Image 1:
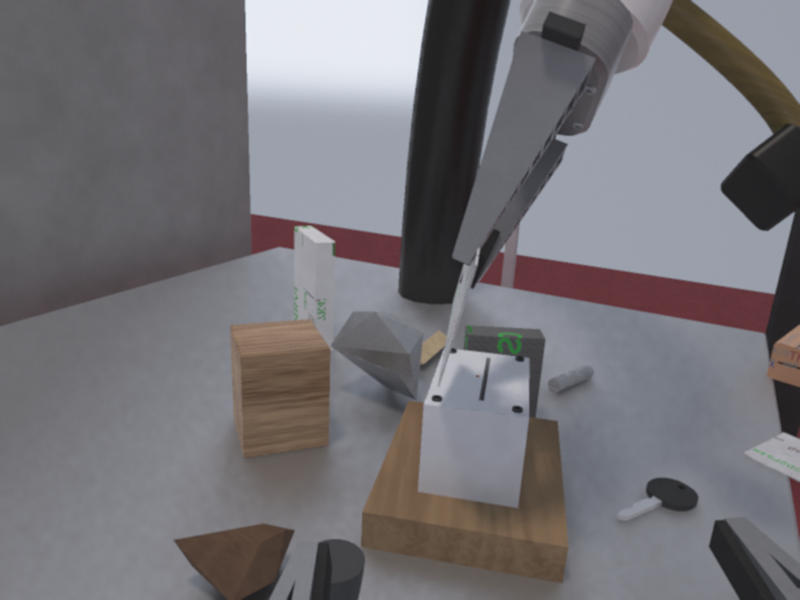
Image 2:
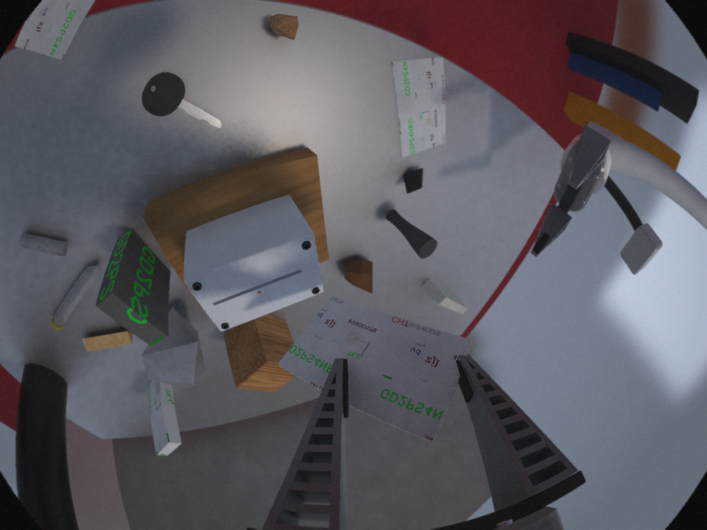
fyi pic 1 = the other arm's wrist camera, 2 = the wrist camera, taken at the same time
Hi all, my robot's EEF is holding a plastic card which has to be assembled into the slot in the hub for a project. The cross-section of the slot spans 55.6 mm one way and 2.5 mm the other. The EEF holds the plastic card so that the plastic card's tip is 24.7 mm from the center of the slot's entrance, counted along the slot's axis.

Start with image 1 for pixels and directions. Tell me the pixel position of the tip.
(446, 341)

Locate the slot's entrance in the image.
(485, 377)

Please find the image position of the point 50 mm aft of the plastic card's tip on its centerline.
(466, 275)

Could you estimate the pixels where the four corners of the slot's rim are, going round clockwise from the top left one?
(486, 357), (490, 357), (483, 401), (478, 400)

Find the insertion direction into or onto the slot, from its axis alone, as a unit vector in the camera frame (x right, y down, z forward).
[-0.05, 0.95, 0.30]

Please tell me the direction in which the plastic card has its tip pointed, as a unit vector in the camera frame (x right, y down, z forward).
[-0.11, 0.62, 0.78]

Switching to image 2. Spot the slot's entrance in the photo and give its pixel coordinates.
(256, 287)

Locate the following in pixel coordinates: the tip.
(306, 328)

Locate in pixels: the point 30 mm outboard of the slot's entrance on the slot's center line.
(270, 329)

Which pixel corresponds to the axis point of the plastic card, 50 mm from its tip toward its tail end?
(385, 362)

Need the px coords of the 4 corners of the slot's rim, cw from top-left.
(212, 303), (301, 269), (302, 272), (214, 305)

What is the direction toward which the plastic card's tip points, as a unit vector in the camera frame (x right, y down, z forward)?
[-0.84, -0.22, 0.49]

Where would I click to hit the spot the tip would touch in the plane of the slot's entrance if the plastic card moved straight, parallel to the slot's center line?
(292, 297)

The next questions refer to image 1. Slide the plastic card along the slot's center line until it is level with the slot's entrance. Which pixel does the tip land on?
(443, 386)

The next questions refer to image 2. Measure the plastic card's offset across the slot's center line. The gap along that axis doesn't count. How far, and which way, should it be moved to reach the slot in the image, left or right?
18.3 mm left

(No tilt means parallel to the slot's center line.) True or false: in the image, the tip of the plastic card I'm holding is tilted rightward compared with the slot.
False

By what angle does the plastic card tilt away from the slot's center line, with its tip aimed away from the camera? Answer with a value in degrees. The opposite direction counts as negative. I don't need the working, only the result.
13

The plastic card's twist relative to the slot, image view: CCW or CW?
CCW

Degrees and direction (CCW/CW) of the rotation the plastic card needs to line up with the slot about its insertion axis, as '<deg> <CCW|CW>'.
3 CW

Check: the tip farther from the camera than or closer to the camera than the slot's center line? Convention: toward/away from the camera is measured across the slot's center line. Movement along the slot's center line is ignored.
Farther

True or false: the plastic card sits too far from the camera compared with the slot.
True
